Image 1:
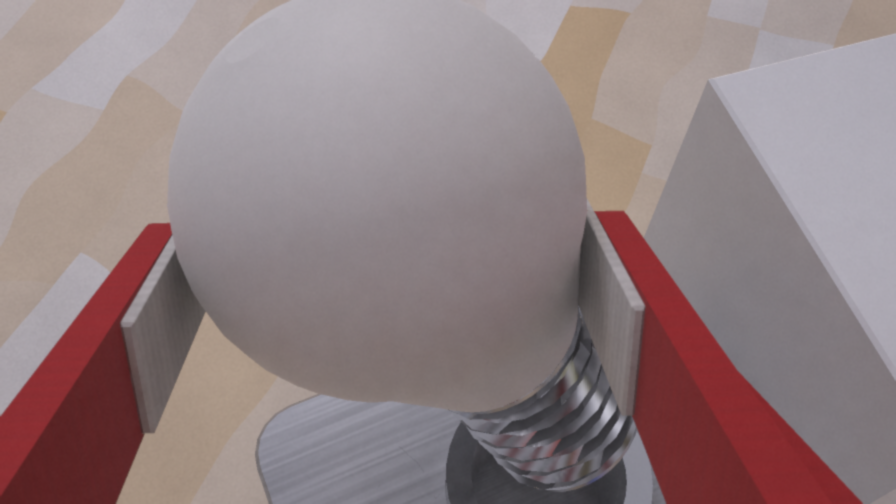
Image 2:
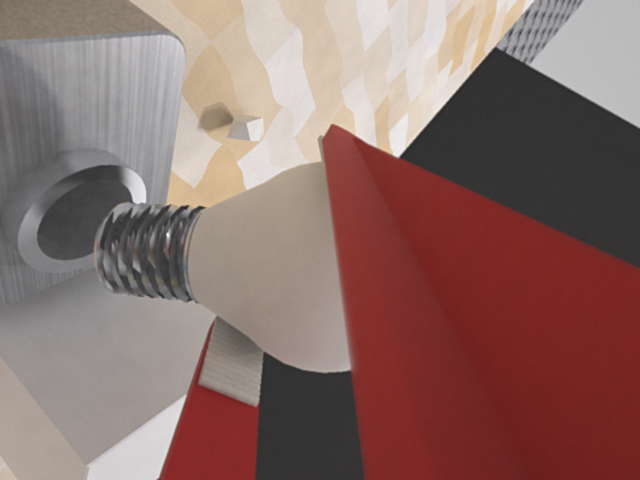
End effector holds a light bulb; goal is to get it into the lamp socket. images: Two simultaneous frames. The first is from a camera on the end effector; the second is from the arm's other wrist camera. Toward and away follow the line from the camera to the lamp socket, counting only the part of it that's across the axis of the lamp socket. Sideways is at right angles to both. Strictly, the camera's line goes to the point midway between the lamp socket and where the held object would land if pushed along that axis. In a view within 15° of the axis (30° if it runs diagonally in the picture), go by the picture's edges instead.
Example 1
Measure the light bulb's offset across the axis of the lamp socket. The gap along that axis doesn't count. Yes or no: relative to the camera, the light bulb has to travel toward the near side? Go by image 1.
Yes

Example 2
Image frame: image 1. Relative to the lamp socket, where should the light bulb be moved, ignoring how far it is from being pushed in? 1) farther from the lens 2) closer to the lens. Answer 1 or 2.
2

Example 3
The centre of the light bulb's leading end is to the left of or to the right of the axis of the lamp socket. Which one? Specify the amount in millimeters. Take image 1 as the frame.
0 mm
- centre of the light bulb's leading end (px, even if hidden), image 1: (570, 423)
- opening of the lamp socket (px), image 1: (549, 474)
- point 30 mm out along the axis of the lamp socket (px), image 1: (574, 413)
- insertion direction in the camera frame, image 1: [-0.02, 0.51, 0.86]
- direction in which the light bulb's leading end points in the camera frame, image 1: [0.50, 0.62, 0.60]
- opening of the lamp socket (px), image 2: (88, 220)
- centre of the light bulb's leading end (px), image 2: (122, 247)
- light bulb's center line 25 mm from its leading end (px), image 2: (207, 255)
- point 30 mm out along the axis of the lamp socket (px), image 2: (160, 293)
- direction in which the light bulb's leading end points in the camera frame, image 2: [-0.98, -0.07, 0.19]
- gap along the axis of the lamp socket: 9 mm
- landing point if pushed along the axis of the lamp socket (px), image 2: (103, 228)
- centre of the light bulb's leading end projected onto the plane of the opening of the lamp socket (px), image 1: (562, 441)
